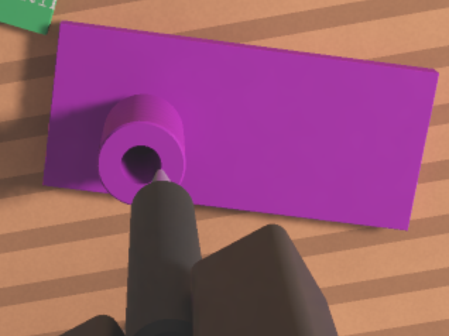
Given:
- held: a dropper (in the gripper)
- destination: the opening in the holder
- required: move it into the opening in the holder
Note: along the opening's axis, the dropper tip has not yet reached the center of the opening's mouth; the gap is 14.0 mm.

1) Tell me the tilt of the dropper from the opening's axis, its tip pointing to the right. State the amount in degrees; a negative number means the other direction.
-1

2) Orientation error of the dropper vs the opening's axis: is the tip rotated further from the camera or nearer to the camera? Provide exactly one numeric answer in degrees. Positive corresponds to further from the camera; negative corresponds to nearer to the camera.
1

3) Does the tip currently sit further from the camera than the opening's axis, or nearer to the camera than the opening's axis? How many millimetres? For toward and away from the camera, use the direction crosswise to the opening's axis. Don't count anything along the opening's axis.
Nearer, 2.9 mm

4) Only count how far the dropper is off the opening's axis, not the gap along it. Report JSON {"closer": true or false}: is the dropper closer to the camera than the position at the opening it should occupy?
{"closer": true}

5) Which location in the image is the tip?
(160, 173)

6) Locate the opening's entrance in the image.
(141, 164)

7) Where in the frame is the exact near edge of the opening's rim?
(141, 145)

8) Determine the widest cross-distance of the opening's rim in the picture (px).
41 px

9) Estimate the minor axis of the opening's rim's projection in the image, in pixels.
39 px

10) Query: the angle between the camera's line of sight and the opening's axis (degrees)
17 degrees

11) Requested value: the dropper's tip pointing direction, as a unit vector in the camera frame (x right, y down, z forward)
[-0.03, -0.22, 0.98]

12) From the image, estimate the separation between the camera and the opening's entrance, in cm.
19.3 cm

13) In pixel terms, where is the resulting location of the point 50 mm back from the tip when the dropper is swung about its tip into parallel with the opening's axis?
(158, 288)

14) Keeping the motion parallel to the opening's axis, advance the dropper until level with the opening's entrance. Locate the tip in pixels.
(160, 151)
